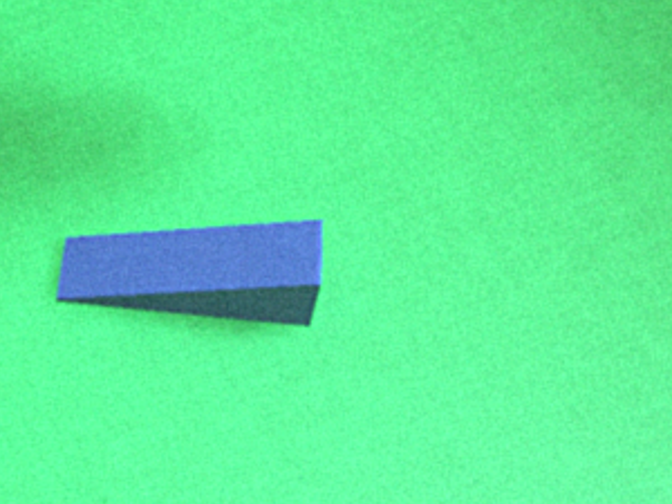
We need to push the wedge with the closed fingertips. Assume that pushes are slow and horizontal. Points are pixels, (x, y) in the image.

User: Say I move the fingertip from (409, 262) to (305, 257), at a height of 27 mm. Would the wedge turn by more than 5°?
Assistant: No
